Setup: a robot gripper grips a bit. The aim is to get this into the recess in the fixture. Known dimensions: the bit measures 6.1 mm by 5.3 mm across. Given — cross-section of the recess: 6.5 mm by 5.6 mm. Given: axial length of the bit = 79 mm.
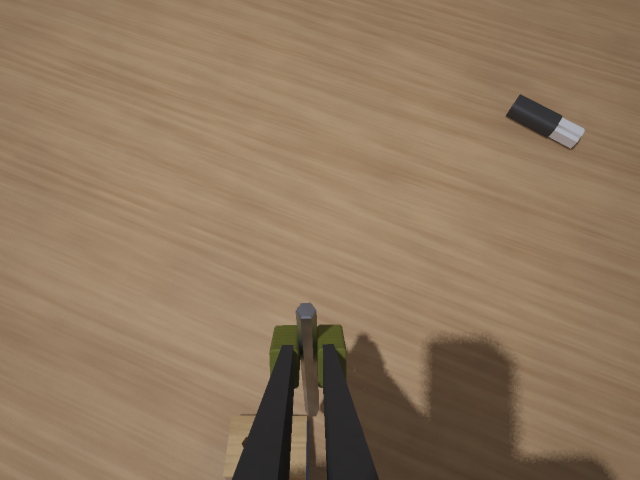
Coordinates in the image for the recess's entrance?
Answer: (248, 443)

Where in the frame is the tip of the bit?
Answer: (312, 410)

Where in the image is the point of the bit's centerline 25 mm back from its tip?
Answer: (310, 387)

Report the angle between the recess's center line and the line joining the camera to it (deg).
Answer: 16

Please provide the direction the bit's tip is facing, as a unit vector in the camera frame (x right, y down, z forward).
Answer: [0.01, 0.68, 0.73]

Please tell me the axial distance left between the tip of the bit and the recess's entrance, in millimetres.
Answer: 12.3

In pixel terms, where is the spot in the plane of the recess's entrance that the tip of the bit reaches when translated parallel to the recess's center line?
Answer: (312, 419)

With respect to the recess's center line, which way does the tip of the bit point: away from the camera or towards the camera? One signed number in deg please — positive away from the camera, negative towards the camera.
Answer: -3

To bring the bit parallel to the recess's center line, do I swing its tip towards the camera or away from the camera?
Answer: away

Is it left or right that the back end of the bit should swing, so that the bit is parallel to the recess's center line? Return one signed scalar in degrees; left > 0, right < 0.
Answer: 0

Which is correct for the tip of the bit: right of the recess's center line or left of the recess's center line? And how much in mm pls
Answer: 29.6 mm right

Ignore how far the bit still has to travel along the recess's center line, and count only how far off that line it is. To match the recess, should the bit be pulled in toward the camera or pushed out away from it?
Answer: Pulled in

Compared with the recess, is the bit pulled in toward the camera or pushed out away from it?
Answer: Pushed out

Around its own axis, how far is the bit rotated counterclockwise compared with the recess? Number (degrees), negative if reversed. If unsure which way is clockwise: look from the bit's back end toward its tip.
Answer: 2

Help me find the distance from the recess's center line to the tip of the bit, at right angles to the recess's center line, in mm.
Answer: 29.6
